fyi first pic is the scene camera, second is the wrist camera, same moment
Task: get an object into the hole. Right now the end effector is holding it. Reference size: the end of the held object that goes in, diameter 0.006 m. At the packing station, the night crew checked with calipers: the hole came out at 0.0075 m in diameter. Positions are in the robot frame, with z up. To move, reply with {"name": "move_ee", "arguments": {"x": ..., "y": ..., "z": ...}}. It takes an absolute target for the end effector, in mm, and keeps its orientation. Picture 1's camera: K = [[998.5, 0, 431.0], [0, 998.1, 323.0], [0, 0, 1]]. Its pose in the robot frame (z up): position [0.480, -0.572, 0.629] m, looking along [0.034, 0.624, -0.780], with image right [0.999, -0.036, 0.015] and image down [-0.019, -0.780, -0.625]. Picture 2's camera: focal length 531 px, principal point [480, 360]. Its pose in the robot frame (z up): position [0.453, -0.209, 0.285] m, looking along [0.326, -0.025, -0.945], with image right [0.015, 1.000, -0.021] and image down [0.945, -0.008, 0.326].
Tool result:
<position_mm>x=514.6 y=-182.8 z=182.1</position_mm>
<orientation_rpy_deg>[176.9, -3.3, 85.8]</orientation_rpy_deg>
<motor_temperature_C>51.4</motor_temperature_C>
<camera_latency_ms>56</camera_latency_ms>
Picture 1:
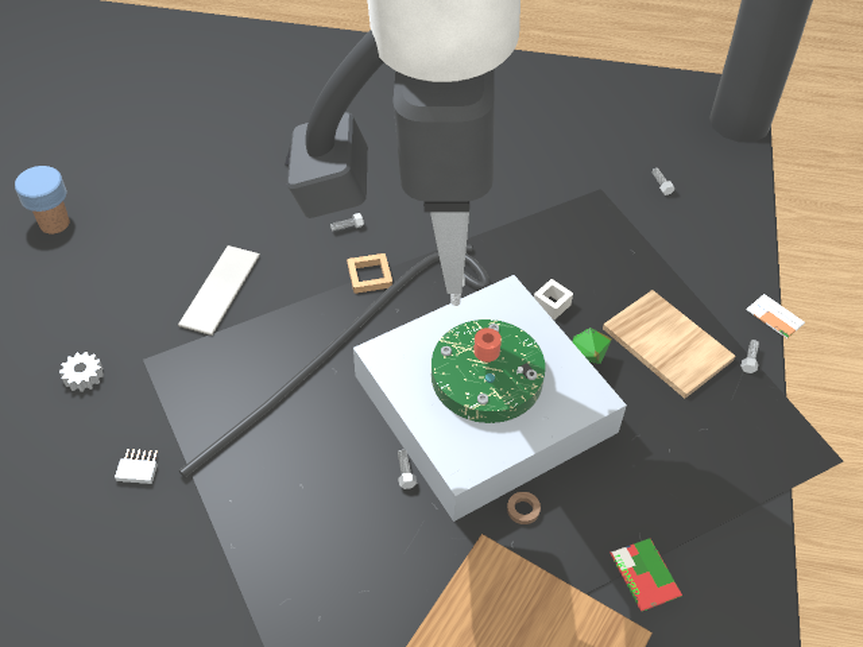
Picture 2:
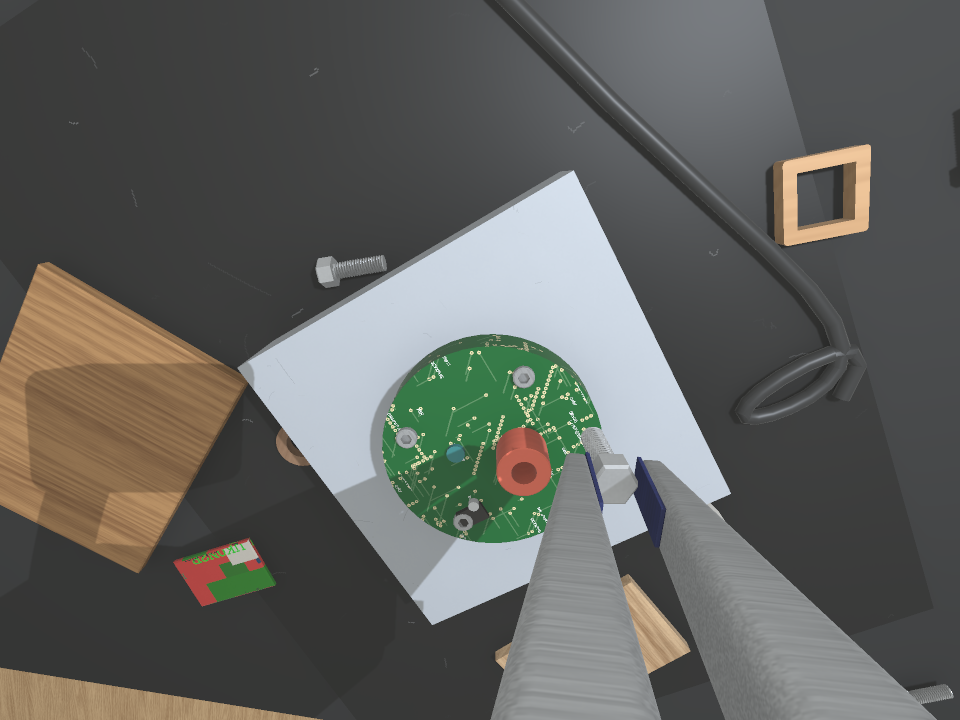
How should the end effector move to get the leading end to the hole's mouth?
{"name": "move_ee", "arguments": {"x": 534.0, "y": -199.0, "z": 167.4}}
